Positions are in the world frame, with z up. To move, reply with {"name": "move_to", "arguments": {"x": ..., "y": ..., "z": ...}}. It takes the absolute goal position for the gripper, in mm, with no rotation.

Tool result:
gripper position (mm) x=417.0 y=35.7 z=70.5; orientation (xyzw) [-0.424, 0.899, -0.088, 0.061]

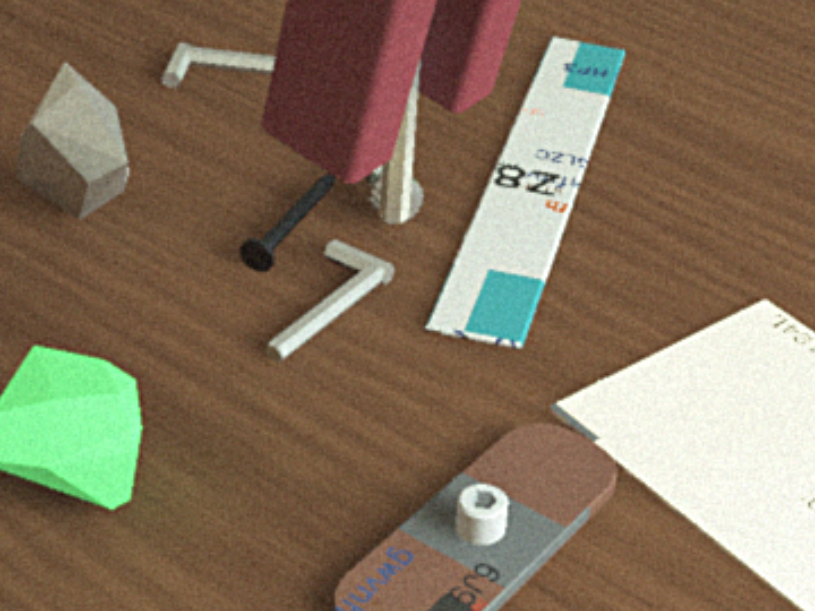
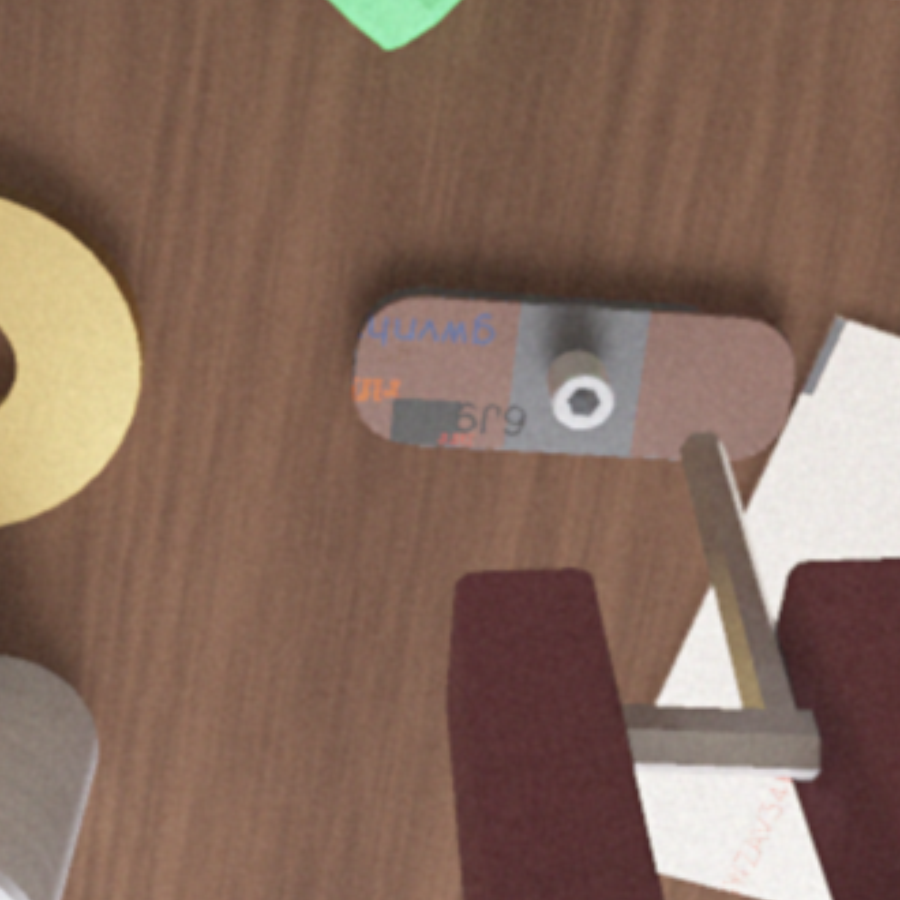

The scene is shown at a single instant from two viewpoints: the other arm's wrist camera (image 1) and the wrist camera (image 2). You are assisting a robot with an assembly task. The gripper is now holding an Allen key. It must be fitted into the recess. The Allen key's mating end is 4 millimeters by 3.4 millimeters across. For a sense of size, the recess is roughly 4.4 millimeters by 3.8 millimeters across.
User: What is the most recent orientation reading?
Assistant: [-0.424, 0.899, -0.088, 0.061]

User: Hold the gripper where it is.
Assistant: {"name": "move_to", "arguments": {"x": 417.0, "y": 35.7, "z": 70.5}}

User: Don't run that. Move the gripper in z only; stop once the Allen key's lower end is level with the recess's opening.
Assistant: {"name": "move_to", "arguments": {"x": 417.0, "y": 35.7, "z": 29.4}}
